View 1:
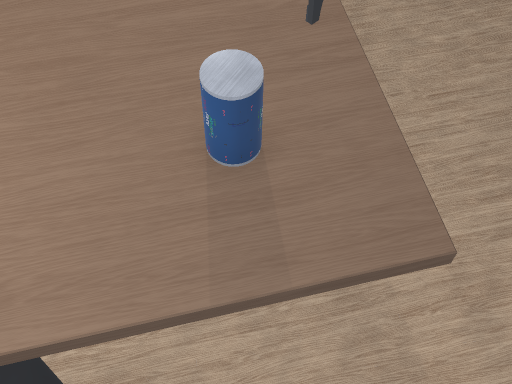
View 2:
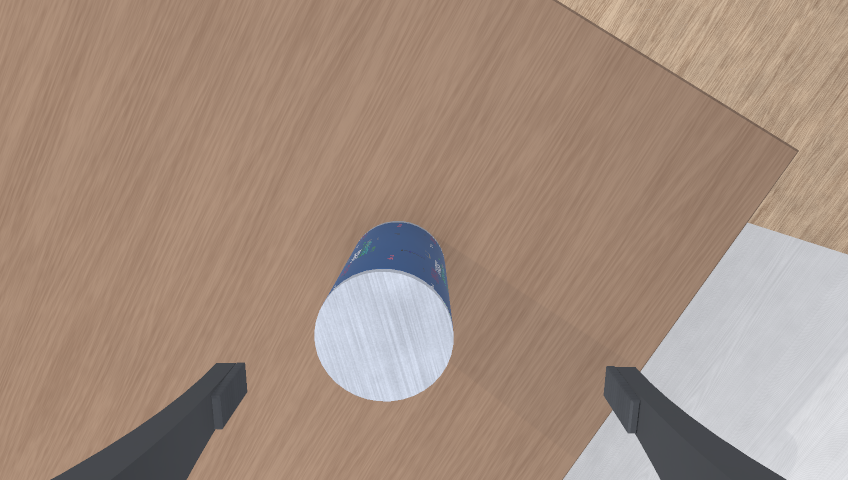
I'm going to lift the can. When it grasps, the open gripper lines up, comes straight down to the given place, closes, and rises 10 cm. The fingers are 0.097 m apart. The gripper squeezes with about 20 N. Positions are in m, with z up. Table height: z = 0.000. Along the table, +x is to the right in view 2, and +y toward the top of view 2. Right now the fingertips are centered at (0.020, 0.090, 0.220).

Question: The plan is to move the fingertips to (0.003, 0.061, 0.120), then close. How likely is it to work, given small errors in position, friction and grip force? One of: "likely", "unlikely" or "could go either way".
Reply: could go either way

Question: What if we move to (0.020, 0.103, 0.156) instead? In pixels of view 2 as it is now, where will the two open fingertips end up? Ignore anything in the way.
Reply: (301, 265) and (550, 268)

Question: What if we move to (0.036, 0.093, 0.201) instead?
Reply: (320, 336) and (636, 339)
